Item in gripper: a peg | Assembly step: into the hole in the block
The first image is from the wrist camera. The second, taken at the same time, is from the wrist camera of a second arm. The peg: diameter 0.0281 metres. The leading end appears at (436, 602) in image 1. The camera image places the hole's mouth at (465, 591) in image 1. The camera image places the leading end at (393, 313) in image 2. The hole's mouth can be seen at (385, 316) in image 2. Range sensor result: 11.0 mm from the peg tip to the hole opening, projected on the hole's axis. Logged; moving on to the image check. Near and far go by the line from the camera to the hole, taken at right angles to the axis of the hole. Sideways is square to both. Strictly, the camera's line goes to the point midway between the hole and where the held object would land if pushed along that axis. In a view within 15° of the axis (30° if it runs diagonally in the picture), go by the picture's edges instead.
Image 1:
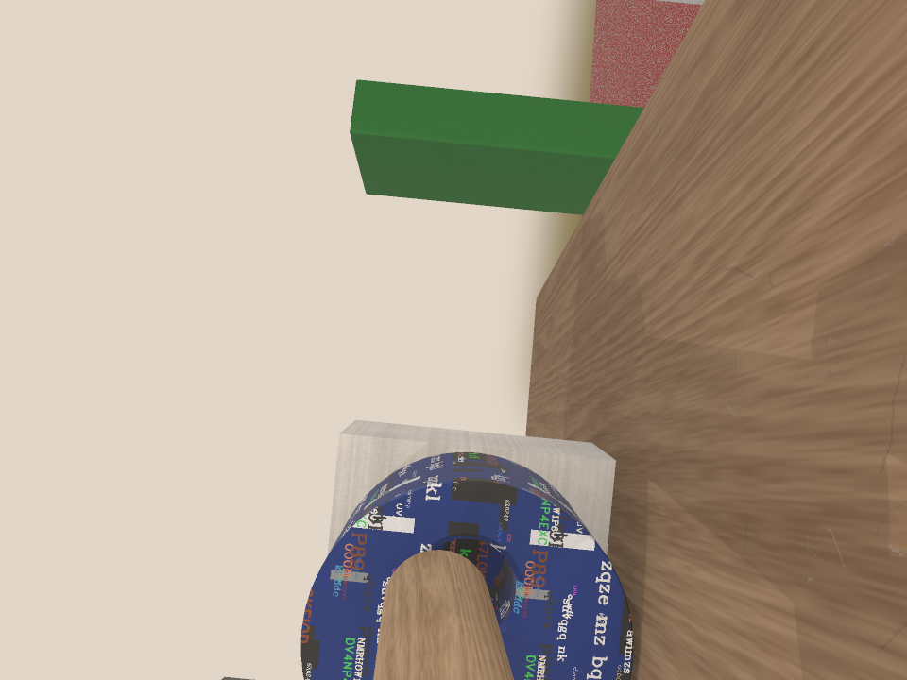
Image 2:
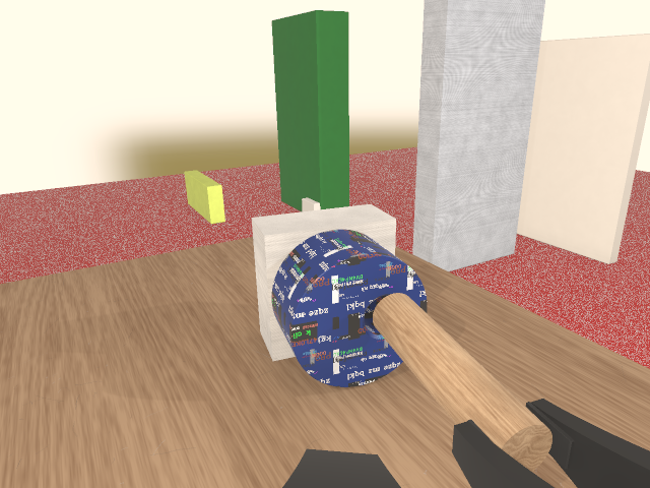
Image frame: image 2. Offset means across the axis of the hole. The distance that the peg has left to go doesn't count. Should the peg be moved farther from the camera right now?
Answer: Yes
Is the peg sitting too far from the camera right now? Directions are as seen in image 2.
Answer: No
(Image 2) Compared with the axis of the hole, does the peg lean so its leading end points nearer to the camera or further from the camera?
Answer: Nearer
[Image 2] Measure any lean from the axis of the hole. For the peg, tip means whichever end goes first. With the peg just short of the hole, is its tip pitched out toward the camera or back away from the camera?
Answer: Out toward the camera
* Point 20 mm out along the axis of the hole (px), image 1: (467, 617)
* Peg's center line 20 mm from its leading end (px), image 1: (439, 632)
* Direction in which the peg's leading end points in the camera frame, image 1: [-0.05, 0.00, 1.00]
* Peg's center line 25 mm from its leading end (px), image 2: (413, 334)
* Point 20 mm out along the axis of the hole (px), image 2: (399, 331)
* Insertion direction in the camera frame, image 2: [-0.34, -0.32, 0.89]
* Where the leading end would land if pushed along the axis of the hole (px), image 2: (385, 305)
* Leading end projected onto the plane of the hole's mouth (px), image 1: (437, 588)
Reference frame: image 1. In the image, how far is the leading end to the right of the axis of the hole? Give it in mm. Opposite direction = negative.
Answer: -7.9
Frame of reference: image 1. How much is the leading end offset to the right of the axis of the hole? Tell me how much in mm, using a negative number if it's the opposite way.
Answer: -7.9
